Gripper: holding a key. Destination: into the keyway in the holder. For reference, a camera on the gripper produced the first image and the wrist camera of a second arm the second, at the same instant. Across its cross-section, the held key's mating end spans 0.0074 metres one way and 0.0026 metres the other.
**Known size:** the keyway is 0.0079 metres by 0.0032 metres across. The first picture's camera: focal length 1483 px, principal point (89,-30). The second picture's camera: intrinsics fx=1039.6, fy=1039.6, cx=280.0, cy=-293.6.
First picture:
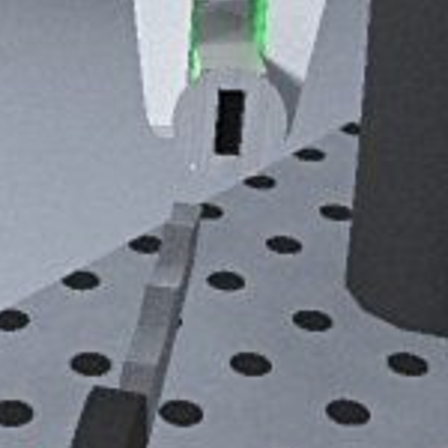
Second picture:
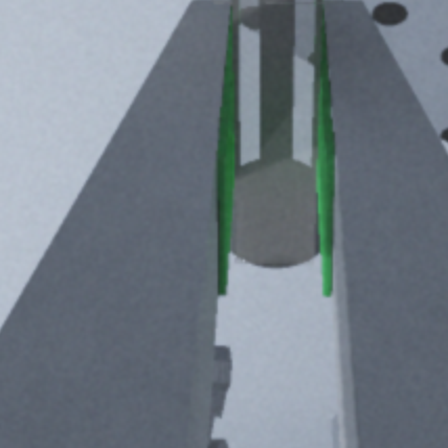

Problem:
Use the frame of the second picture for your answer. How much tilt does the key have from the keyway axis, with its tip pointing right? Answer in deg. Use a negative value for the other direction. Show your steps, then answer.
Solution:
Tip at (220,371)
10 mm back along its center line: (208,397)
If it were straight, that would be at (221,423)
The difference has a component of 13.7 px left
At about 8.21 px/mm, that's 13.7 / 8.21 = 1.7 mm
Its tail end leans asin(1.7 / 10) = 10° that way, so its tip points right
Final answer: 10
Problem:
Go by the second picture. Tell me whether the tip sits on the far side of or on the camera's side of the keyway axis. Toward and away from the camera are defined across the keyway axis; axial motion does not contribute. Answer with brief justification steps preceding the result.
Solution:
The second picture: tip at (220,371), keyway at (275,209)
The first picture: tip at (187,212), keyway at (229,122)
Let g be the gap along the axis, d the offset away from the second picture's camera, and s the offset to the right in the second picture
s ≈ -6.2 mm
In the second picture it looks 17.1 mm out along the axis: 0.63 g - 0.78 d - 0.03 s = 17.1
In the first picture it looks 7.3 mm out along the axis: 0.29 g + 0.88 d + 0.37 s = 7.3
Solving: g = 28.7 mm, d = 1.5 mm
Final answer: far side
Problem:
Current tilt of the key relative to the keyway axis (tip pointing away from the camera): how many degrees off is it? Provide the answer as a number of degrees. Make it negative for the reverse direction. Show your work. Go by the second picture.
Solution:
Tip at (220,371)
10 mm back along its center line: (208,397)
If it were straight, that would be at (221,423)
The difference has a component of 23.8 px away from the camera
At about 8.52 px/mm, that's 23.8 / 8.52 = 2.8 mm
Its tail end leans asin(2.8 / 10) = 16° that way, so its tip points towards the camera
Final answer: -16
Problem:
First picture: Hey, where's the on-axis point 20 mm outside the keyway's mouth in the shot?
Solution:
(244,176)
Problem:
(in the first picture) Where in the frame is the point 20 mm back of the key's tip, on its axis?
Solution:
(151,345)
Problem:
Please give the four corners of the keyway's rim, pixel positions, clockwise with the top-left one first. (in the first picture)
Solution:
(218,88), (246,90), (239,156), (212,154)
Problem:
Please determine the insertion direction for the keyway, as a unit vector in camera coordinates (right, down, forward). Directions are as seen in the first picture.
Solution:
[0.01, -0.18, 0.98]
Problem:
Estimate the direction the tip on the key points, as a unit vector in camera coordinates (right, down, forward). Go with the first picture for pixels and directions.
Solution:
[0.21, -0.42, 0.88]
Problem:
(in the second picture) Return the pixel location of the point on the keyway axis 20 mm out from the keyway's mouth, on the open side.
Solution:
(274,333)
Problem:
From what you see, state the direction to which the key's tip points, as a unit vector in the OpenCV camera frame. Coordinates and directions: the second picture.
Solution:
[0.18, -0.74, -0.65]
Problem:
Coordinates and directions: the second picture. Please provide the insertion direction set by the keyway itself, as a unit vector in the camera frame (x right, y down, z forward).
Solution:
[0.01, -0.90, -0.43]
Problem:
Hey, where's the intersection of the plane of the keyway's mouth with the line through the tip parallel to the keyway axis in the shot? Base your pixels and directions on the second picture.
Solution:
(215,198)
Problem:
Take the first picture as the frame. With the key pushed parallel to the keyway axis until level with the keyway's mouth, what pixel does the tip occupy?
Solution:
(174,128)
